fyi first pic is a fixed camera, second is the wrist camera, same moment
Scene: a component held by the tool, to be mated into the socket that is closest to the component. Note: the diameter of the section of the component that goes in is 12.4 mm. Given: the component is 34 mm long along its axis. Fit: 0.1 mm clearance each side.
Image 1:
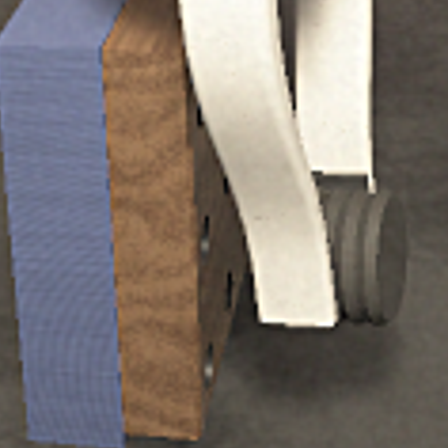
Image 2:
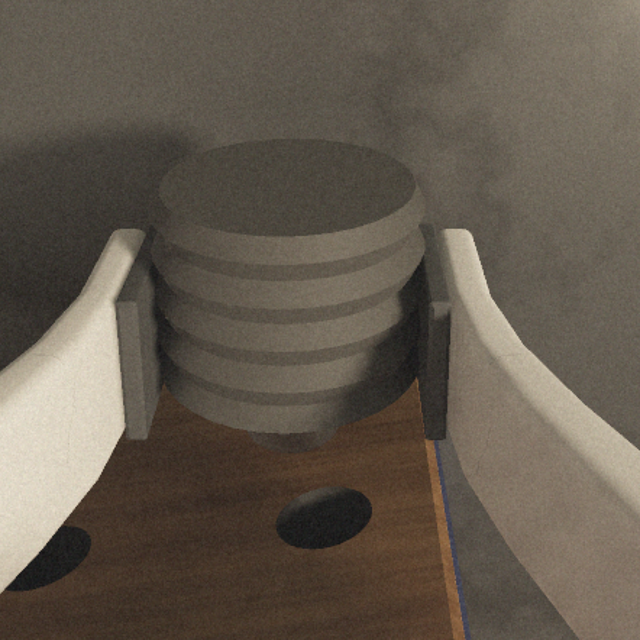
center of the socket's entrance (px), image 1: [205, 240]
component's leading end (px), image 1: [253, 251]
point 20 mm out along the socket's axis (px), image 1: [287, 244]
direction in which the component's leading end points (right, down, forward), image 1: [-0.88, -0.02, 0.47]
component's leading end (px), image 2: [292, 424]
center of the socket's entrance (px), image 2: [323, 516]
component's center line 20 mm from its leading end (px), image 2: [290, 288]
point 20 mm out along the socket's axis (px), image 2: [296, 376]
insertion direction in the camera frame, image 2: [0.17, 0.96, 0.21]
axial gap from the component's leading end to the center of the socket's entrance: 11.4 mm
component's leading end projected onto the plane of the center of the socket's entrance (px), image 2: [307, 500]
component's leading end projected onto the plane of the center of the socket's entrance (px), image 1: [207, 249]
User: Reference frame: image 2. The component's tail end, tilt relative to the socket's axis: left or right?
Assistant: right
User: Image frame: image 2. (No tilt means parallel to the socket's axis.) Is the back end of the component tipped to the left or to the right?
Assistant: right
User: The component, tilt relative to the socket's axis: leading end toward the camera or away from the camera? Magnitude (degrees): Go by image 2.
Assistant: away, 8°
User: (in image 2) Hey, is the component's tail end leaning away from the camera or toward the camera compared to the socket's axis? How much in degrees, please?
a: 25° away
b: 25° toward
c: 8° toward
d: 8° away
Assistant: c
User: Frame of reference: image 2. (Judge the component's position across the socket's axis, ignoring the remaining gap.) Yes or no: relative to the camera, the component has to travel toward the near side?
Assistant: Yes
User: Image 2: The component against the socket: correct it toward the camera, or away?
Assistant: toward the camera
